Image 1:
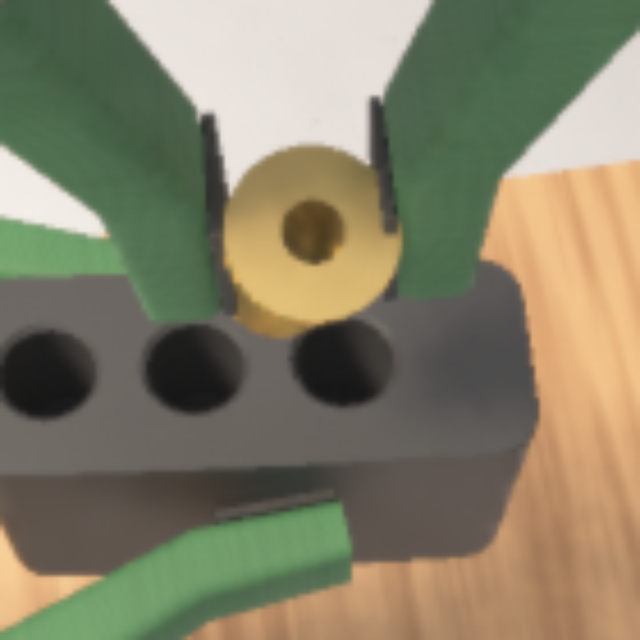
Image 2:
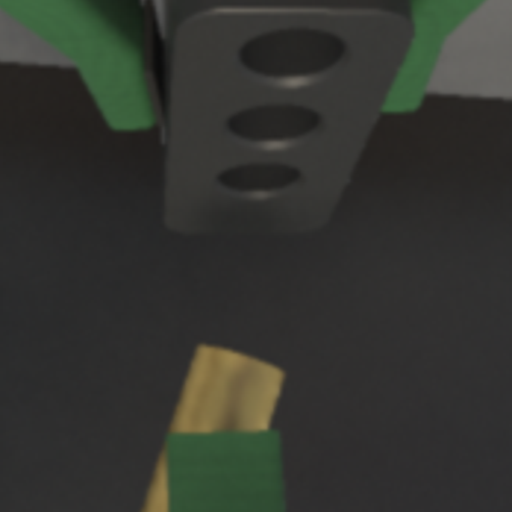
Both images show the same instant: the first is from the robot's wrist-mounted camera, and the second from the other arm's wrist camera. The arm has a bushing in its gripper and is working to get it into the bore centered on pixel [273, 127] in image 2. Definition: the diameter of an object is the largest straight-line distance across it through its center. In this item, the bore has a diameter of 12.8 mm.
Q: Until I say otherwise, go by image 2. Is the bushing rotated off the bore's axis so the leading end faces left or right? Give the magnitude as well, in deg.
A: right, 20°
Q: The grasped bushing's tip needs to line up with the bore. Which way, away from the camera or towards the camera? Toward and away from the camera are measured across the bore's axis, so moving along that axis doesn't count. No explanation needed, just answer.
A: towards
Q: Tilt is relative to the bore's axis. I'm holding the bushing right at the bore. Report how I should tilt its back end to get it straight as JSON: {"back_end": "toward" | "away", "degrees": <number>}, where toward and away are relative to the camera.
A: {"back_end": "toward", "degrees": 3}
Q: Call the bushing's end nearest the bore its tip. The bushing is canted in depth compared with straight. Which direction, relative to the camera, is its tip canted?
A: Toward the camera
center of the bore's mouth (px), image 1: [195, 365]
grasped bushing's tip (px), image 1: [277, 282]
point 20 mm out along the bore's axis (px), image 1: [187, 291]
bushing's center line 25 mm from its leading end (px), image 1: [307, 240]
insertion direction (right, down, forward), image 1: [0.00, 0.51, 0.86]
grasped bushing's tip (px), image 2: [240, 361]
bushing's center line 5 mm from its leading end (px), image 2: [229, 395]
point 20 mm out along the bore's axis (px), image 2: [282, 265]
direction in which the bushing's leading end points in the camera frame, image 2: [0.30, -0.86, 0.41]
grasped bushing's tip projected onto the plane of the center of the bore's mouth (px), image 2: [231, 158]
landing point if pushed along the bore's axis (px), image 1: [277, 397]
